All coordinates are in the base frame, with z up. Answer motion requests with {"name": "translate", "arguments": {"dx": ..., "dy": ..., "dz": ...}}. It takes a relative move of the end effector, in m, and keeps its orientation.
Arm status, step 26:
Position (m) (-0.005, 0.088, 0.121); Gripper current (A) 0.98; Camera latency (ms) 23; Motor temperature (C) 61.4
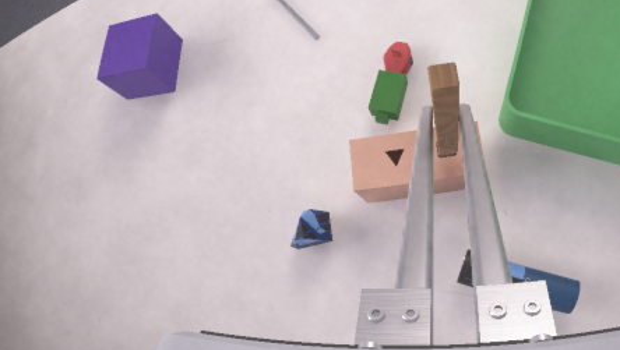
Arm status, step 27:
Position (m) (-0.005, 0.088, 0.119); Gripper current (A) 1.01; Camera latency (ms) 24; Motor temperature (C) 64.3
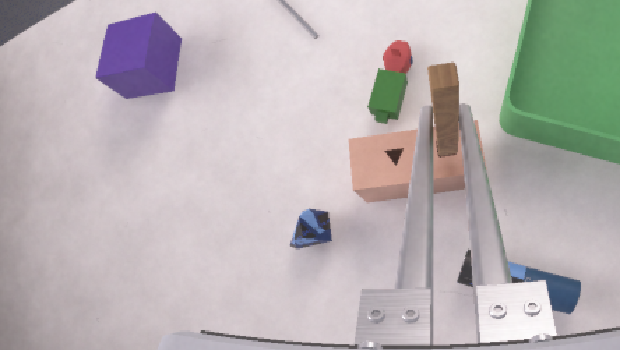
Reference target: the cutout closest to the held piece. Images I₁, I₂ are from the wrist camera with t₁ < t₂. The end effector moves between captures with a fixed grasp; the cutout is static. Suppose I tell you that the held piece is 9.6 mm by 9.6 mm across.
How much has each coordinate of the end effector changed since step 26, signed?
(0.000, 0.000, -0.002)
